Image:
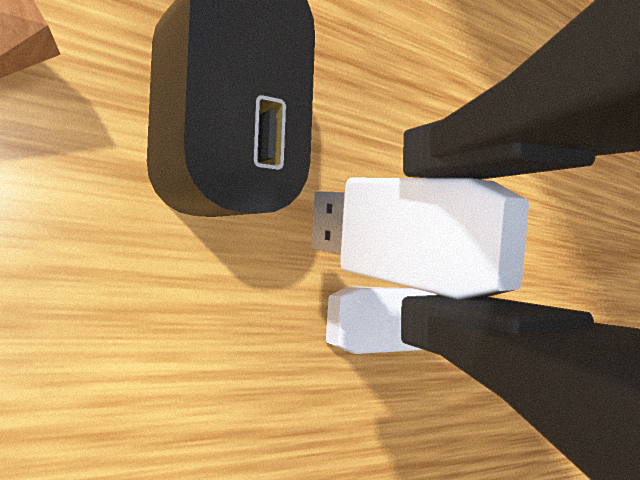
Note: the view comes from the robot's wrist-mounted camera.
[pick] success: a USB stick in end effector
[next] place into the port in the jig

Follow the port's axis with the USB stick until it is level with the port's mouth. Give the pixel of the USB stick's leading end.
(319, 220)
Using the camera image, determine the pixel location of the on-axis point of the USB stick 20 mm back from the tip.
(386, 228)
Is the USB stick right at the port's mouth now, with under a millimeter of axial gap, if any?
yes
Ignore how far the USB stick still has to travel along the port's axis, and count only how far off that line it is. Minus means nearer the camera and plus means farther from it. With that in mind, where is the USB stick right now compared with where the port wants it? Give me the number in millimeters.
+7.8 mm
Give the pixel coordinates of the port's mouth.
(270, 132)
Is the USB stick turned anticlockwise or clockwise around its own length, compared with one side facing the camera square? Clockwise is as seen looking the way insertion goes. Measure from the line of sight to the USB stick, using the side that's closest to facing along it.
anticlockwise
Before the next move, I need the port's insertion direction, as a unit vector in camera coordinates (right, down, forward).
[-0.54, 0.00, 0.84]
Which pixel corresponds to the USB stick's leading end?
(321, 220)
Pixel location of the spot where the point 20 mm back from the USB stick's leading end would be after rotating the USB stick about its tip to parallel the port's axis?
(383, 217)
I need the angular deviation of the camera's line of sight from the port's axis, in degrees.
30
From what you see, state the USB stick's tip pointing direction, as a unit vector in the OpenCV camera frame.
[-0.56, -0.09, 0.82]
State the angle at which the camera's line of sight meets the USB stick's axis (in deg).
35
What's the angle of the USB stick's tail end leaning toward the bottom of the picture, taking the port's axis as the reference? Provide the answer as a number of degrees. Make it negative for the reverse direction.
6
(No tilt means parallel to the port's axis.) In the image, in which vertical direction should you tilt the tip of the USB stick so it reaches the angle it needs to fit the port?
Down
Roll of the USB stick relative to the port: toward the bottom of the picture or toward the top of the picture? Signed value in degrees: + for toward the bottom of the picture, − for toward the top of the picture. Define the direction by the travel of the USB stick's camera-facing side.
2
